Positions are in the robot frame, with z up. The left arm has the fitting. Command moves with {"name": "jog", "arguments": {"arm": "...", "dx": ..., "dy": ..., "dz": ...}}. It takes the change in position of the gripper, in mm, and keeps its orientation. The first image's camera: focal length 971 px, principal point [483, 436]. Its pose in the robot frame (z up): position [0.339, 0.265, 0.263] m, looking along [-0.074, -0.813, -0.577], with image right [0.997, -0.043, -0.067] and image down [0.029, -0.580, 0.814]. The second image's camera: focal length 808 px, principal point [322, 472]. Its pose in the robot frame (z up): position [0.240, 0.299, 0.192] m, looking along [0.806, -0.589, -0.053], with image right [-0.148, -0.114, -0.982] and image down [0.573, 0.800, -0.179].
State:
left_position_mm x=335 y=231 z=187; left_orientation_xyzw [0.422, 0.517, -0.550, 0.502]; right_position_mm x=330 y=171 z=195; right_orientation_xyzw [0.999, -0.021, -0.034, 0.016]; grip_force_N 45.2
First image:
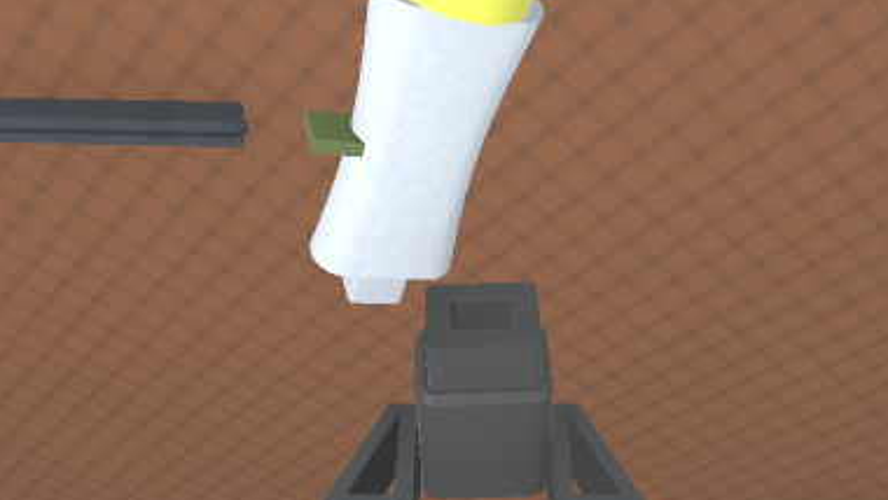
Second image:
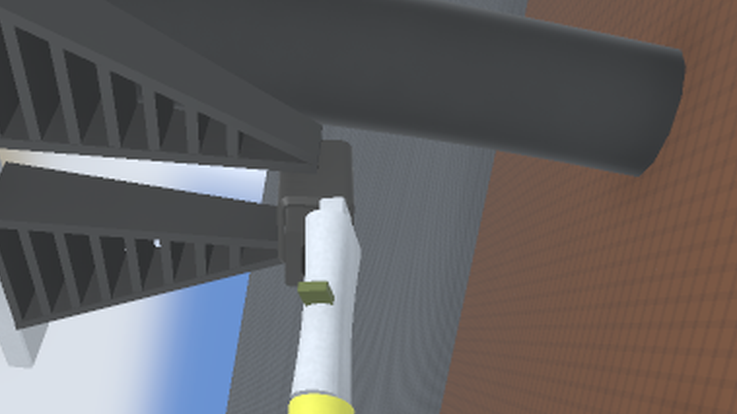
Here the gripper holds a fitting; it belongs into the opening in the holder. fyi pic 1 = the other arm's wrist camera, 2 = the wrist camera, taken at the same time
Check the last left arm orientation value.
[0.422, 0.517, -0.550, 0.502]

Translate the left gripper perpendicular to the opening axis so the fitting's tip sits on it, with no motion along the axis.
{"name": "jog", "arguments": {"arm": "left", "dx": 12, "dy": 0, "dz": 2}}
